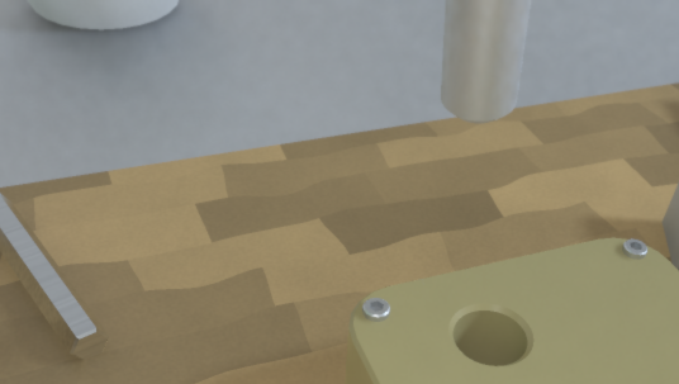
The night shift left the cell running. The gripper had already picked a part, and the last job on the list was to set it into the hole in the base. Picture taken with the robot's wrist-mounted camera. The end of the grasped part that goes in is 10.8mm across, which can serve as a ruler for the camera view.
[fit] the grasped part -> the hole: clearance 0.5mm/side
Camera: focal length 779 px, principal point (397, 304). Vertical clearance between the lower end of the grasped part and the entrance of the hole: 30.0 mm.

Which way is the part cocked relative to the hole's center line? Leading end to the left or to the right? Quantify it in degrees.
right, 3.9°
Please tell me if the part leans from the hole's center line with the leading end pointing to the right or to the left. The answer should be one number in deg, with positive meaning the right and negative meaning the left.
3.9
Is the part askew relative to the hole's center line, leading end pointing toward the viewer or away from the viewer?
away
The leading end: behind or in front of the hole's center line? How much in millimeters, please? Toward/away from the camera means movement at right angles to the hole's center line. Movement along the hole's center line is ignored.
behind, 14.4 mm
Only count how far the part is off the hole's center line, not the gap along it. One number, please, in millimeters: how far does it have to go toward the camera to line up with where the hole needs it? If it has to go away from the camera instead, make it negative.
+14.4 mm
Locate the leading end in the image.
(477, 107)
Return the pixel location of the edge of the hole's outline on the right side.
(528, 341)
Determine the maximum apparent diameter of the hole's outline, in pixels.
76 px
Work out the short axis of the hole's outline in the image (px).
54 px
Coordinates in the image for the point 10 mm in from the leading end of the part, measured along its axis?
(483, 45)
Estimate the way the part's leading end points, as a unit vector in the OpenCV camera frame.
[0.00, 0.64, 0.77]
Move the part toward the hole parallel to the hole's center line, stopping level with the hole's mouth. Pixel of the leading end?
(448, 262)
